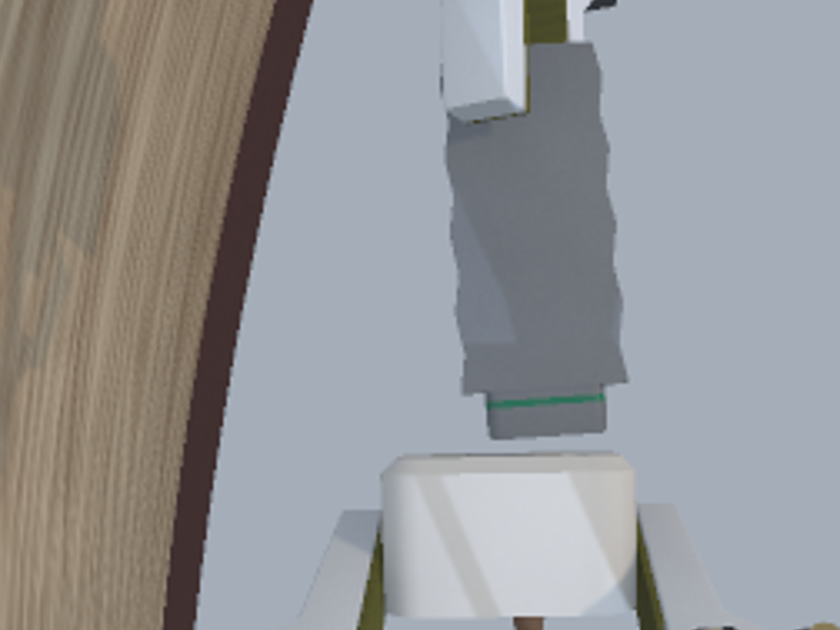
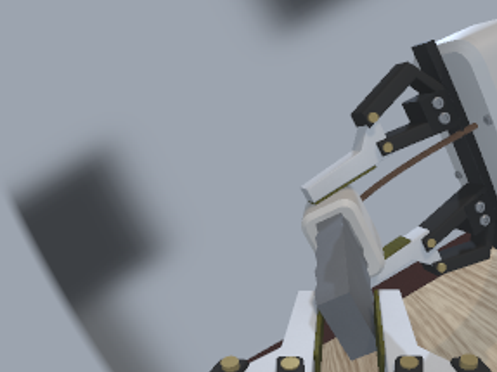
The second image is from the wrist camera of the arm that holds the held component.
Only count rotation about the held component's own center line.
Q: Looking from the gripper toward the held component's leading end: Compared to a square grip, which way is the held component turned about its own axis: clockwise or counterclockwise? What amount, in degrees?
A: Counterclockwise, 24°
